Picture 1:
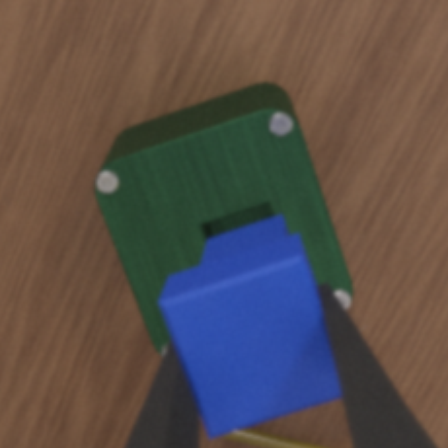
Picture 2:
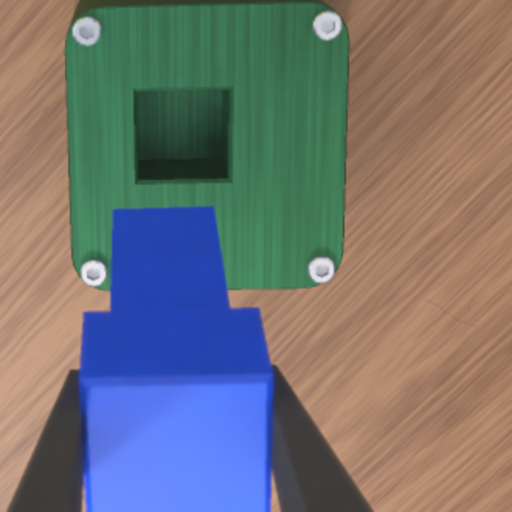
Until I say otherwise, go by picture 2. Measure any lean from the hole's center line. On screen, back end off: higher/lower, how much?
Lower, 7°

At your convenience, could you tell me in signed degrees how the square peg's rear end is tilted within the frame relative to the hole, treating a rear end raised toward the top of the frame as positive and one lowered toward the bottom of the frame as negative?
-7°

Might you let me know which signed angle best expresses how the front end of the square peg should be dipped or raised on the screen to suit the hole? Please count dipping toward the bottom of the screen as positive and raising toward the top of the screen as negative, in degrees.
+7°

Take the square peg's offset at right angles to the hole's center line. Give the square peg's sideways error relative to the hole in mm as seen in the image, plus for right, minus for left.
-6 mm

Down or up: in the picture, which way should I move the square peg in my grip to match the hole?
up

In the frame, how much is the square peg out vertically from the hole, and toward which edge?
12 mm, toward the bottom edge
